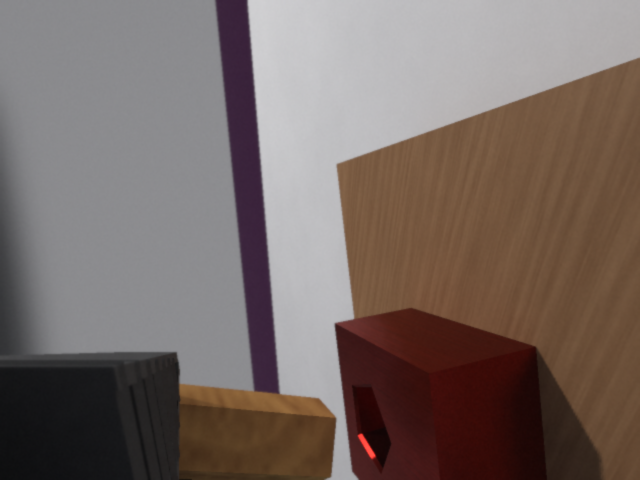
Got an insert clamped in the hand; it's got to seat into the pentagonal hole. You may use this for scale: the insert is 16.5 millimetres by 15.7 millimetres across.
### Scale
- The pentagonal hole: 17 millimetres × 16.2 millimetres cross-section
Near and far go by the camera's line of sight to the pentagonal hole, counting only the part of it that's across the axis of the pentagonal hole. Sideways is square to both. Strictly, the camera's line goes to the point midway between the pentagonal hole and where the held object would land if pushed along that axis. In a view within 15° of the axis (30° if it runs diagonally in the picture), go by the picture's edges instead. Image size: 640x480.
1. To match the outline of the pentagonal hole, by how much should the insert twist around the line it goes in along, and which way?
Anticlockwise, 20°.
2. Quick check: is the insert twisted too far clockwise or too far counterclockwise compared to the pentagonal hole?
clockwise
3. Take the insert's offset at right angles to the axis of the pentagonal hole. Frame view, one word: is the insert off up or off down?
down
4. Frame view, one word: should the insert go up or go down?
up
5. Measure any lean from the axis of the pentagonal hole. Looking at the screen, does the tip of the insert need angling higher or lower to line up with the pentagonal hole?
Higher
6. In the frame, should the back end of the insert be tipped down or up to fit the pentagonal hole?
down
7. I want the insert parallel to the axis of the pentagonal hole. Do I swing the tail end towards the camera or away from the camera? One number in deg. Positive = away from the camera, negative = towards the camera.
10
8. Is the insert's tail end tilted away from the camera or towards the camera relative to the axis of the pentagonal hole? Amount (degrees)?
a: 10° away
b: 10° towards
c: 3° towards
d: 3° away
b
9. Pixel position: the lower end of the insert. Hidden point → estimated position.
[319, 442]
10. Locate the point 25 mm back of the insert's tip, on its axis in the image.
[190, 433]
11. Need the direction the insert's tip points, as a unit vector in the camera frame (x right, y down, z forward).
[0.92, 0.20, 0.34]
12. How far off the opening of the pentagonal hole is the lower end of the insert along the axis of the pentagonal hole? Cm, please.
1.10 cm
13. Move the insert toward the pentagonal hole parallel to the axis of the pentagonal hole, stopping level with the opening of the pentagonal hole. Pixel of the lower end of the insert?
[370, 428]
